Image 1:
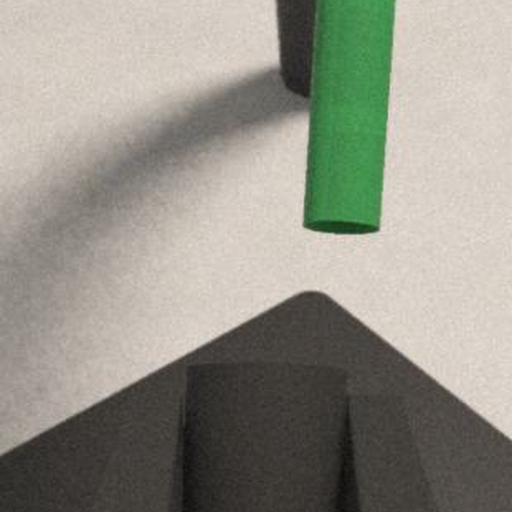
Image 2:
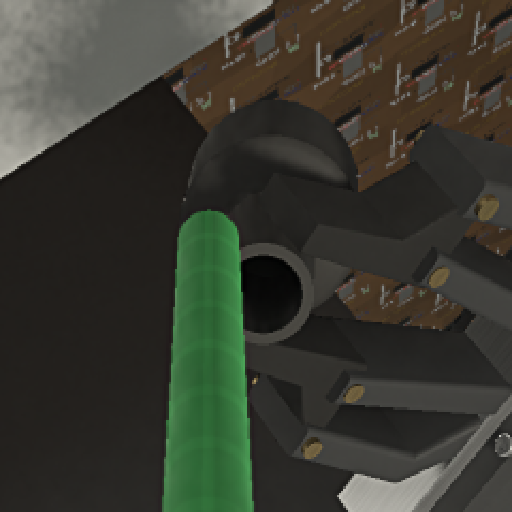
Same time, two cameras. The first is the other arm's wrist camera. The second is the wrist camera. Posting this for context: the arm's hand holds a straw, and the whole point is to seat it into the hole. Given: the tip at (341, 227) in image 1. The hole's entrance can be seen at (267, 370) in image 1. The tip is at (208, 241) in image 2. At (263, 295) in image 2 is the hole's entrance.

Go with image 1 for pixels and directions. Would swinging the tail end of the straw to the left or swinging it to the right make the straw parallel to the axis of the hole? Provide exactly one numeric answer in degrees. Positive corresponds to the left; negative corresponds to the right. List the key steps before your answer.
Tip at (341, 227)
20 mm back along its center line: (351, 68)
If it were straight, that would be at (345, 70)
The difference has a component of 6.0 px to the right
At about 7.85 px/mm, that's 6.0 / 7.85 = 0.8 mm
Its tail end leans asin(0.8 / 20) = 2° that way, so its tip points to the left
Answer: 2

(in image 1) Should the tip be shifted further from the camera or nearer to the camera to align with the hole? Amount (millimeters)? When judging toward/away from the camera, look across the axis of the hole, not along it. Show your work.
Image 1: tip at (341, 227), hole at (267, 370)
Image 2: tip at (208, 241), hole at (263, 295)
Let g be the gap along the axis, d the offset away from image 1's camera, and s the offset to the right in image 1
s ≈ 8.5 mm
In image 1 it looks 18.5 mm out along the axis: 1.0 g - 0.09 d = 18.5
In image 2 it looks -9.8 mm across the axis (right is positive): -0.88 d + 0.48 s = -9.8
Solving: g = 19.9 mm, d = 15.8 mm
Answer: 15.8 mm nearer

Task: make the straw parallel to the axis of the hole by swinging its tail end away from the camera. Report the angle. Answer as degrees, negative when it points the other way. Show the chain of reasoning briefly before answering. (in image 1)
Tip at (341, 227)
20 mm back along its center line: (351, 68)
If it were straight, that would be at (345, 70)
The difference has a component of 3.2 px nearer to the camera
At about 3.01 px/mm, that's 3.2 / 3.01 = 1.1 mm
Its tail end leans asin(1.1 / 20) = 3° that way, so its tip points further from the camera
Answer: 3

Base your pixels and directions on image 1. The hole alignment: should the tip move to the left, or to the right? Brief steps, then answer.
Tip at (341, 227), hole at (267, 370)
Gap along the axis ≈ 20.0 mm
Pushed straight in, it lands at (337, 383)
Its miss has a component of 70.1 px to the right
Scale that way ≈ 8.23 px/mm
Offset = 70.1 / 8.23 = 8.5 mm
Answer: left
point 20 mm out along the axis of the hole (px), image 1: (271, 194)
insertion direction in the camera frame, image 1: [-0.02, 1.00, 0.03]
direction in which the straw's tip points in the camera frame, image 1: [-0.06, 0.99, 0.08]
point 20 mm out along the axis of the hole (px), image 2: (258, 336)
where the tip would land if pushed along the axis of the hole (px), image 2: (216, 204)
